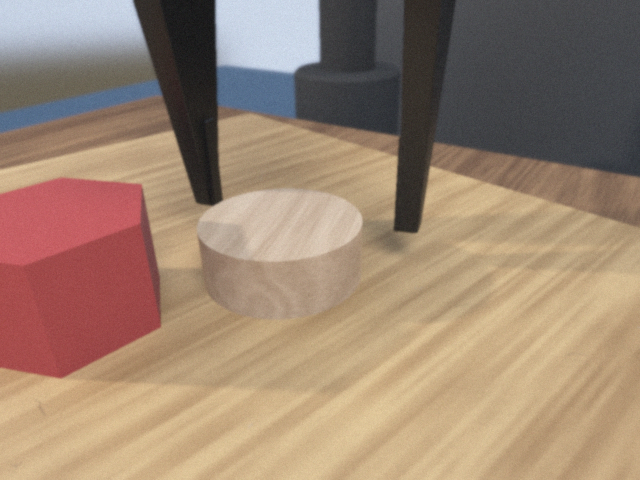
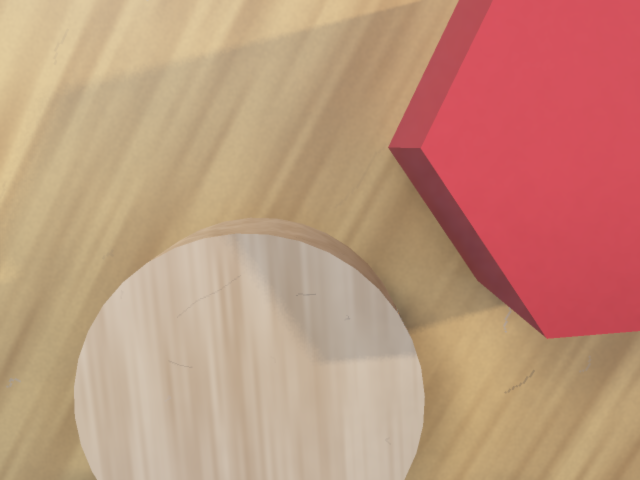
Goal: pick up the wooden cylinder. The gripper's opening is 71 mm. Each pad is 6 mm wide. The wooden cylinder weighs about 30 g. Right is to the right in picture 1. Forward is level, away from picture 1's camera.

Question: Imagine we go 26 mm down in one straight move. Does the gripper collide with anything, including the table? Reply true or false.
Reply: true
